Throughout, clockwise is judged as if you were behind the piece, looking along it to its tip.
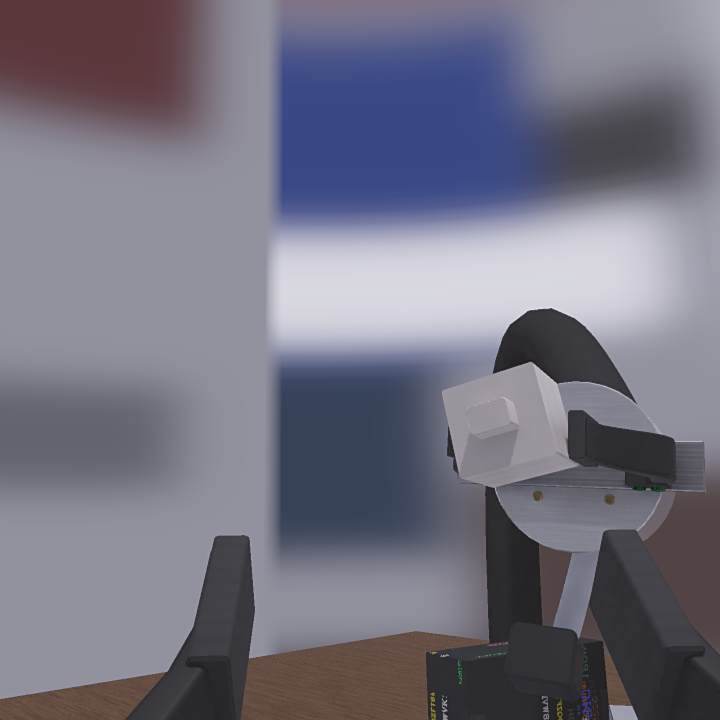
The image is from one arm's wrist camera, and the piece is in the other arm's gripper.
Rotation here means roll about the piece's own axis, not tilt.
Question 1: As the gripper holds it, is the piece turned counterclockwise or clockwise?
clockwise
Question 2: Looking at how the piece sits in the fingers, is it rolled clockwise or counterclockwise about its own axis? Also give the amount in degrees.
16 degrees clockwise
